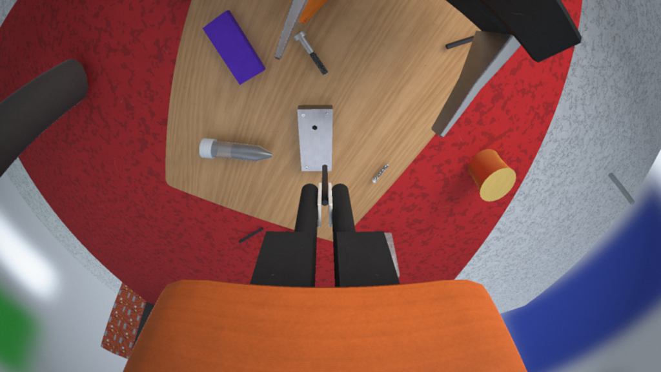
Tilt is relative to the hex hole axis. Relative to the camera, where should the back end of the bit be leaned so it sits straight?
Away from the camera
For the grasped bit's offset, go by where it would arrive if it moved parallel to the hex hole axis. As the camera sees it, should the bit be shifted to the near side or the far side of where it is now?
the near side
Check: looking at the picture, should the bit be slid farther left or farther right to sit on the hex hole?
Farther left
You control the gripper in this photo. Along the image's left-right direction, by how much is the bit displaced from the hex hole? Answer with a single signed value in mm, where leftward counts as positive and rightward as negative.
-11 mm
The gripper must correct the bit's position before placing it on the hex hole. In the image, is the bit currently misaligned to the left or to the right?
To the right
